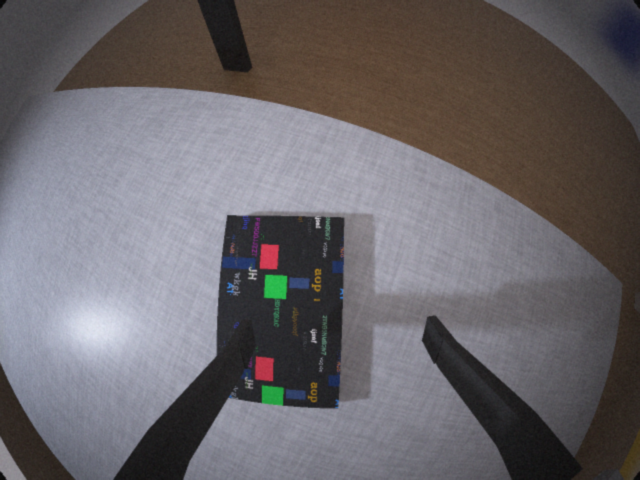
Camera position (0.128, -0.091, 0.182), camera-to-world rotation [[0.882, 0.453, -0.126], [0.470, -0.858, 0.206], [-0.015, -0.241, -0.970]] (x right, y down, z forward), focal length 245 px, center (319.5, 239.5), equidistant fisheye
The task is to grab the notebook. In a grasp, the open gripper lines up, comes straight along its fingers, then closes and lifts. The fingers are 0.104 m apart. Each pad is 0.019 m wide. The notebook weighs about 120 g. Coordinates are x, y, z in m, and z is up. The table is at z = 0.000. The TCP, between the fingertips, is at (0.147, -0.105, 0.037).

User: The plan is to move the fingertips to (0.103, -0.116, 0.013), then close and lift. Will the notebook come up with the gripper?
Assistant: Yes
